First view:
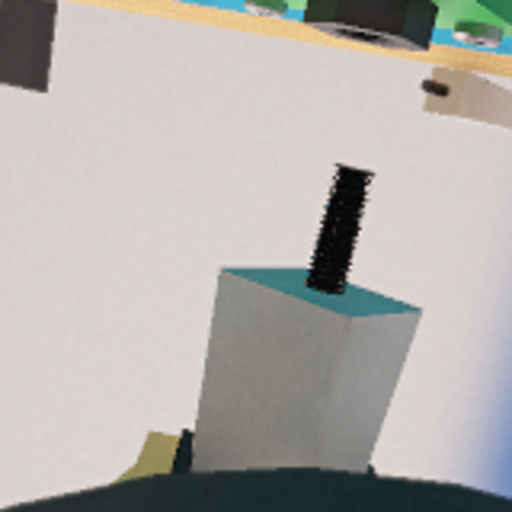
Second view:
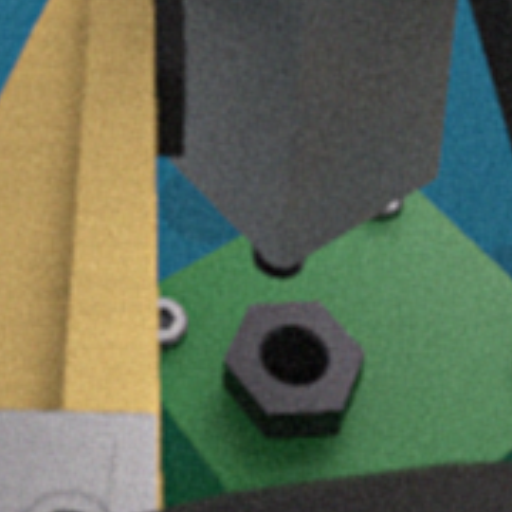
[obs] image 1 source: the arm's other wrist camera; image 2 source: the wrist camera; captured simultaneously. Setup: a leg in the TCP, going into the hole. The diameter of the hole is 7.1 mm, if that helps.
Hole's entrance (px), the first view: (365, 37)
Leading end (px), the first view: (355, 167)
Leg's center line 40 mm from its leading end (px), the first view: (284, 444)
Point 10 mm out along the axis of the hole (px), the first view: (346, 120)
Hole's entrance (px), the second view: (294, 354)
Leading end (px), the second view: (278, 258)
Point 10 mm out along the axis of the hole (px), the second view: (299, 299)
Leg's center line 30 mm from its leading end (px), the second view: (301, 53)
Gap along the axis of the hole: 0.0153 m
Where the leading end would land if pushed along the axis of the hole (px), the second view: (271, 345)
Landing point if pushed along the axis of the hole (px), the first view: (383, 42)

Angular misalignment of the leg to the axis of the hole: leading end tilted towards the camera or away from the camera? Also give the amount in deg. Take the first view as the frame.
Towards, 1°

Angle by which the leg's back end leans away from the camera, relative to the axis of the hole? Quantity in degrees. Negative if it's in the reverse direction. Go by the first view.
1

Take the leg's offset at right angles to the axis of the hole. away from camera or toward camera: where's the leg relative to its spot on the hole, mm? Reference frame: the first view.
away from camera, 1.4 mm

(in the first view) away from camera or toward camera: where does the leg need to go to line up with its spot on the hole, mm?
toward camera, 1.4 mm

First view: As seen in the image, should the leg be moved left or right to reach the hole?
Left

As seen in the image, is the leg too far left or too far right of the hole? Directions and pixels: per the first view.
Too far right
